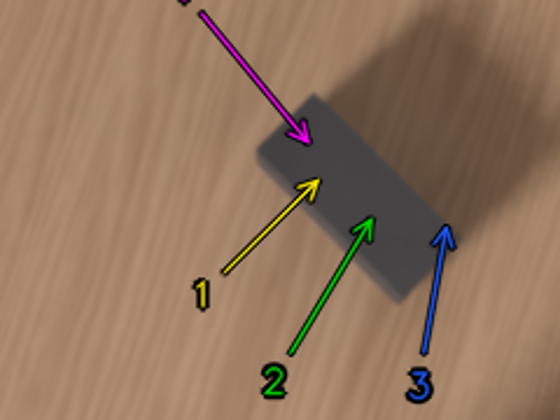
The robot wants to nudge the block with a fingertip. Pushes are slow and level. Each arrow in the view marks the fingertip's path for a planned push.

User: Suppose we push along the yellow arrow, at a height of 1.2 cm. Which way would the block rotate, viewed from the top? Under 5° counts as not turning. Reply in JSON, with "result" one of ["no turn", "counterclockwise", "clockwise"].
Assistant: {"result": "clockwise"}
